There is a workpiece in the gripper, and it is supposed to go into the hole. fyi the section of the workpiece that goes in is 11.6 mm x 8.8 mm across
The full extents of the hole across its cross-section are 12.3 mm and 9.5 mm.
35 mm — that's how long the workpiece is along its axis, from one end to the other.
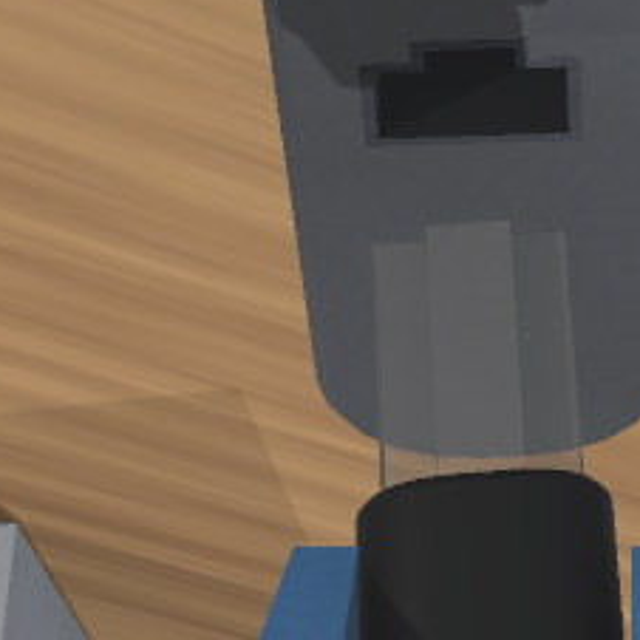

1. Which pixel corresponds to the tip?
[470, 255]
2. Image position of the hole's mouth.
[472, 102]
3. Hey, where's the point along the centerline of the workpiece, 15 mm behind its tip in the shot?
[484, 502]
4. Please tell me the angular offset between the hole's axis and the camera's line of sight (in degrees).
55.4°
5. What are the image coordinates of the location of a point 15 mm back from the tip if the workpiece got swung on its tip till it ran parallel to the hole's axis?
[471, 486]
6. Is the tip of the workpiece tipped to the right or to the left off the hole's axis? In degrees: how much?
Left, 2.8°
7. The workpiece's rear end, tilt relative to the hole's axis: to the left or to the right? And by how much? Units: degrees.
Right, 2.8°
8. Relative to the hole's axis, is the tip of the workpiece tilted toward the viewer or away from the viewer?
Toward
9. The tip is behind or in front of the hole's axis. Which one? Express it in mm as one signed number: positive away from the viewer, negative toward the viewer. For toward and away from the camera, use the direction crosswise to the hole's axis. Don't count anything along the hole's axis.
1.0
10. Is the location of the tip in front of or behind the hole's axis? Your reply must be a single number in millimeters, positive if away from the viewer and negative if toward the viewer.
1.0
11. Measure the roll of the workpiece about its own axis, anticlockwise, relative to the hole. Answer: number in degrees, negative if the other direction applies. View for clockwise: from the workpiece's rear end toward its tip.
0.3
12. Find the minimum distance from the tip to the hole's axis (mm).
1.0 mm
